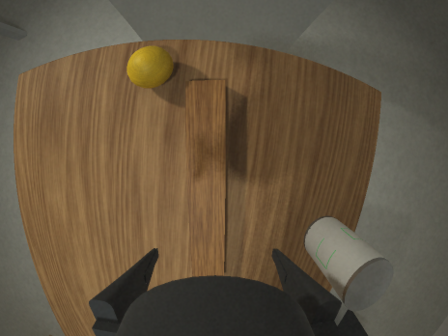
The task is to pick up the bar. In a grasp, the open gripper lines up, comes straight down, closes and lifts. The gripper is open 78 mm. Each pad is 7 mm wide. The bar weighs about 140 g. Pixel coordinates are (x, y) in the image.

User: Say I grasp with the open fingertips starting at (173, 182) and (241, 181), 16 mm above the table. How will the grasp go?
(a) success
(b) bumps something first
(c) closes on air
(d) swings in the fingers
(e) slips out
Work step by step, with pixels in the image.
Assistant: Way in: clear.
The fingers overlap it by 5 mm from their tips.
Width at the pads: 42 mm
Once gripped, the pads press on it head-on.
Weight: about 140 g
Center of mass: (206, 189), 11 mm horizontally from the middle of where it's gripped
The pads can hold that.
Answer: a
